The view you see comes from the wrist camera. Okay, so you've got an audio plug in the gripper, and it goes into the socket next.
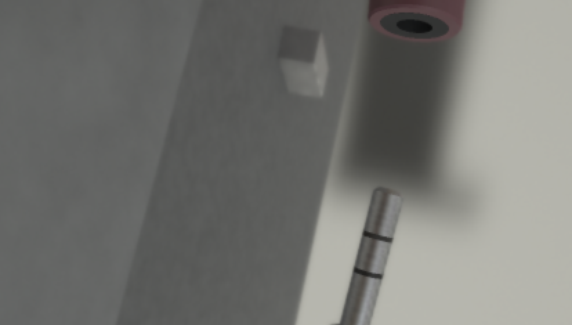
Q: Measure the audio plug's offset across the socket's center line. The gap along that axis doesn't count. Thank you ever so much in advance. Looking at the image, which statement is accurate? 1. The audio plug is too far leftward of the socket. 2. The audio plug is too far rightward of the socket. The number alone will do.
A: 1
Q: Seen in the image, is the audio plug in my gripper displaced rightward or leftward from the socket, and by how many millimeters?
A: Leftward, 1 mm
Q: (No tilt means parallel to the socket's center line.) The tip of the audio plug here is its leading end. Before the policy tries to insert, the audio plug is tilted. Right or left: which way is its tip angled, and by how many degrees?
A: Right, 9 degrees
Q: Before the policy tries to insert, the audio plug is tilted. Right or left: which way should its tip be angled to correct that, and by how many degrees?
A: Left, 9 degrees
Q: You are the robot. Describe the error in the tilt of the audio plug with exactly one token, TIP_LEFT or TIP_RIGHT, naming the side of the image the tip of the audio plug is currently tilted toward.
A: TIP_RIGHT
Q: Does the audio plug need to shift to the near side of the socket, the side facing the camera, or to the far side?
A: near
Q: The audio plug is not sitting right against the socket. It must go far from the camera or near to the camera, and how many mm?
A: Near to the camera, by 2 mm.
